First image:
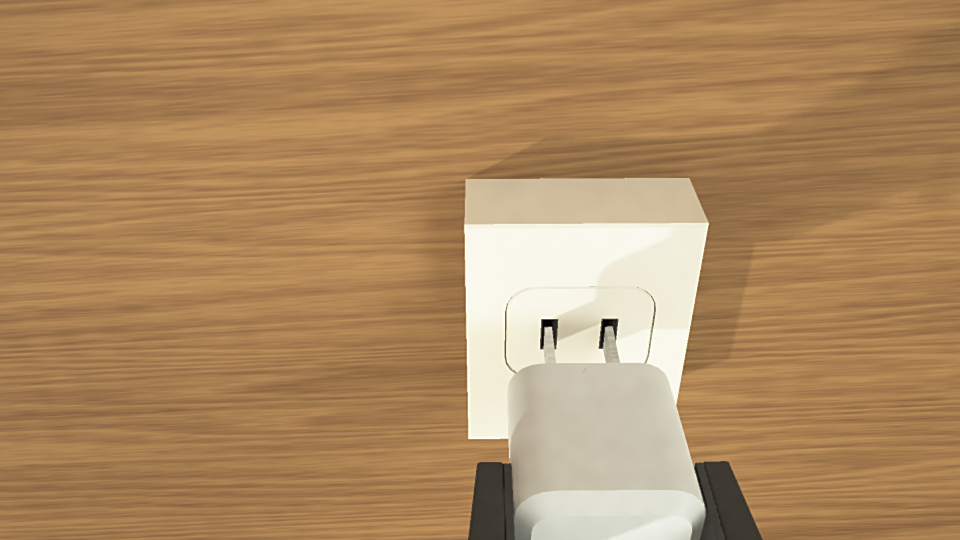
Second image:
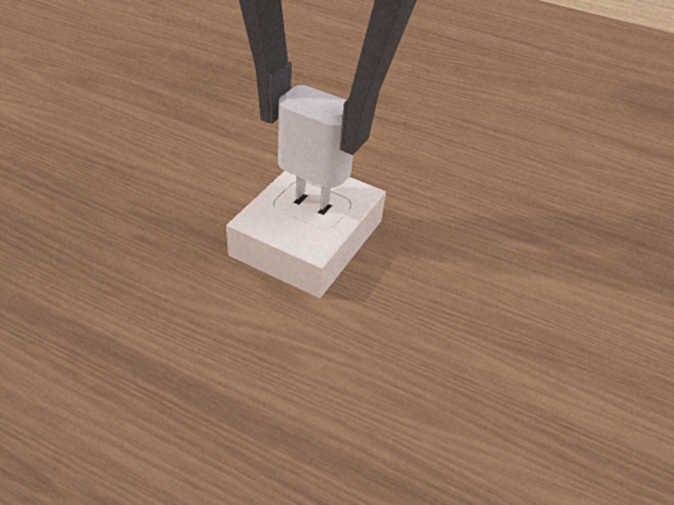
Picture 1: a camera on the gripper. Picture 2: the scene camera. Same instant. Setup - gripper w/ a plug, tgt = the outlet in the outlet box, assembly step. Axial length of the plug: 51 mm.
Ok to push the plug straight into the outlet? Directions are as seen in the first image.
Yes. It's lined up and straight, so push it straight in.
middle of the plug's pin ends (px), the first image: [577, 337]
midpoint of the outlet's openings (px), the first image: [578, 334]
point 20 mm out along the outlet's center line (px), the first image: [588, 399]
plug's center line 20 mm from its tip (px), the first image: [588, 404]
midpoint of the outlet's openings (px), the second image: [312, 203]
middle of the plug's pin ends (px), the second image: [312, 200]
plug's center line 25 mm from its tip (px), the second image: [315, 155]
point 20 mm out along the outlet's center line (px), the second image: [314, 168]
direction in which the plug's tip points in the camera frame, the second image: [-0.08, 0.71, 0.69]
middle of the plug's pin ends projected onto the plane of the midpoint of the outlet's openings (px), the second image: [312, 203]
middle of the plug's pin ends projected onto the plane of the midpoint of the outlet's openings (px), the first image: [576, 332]
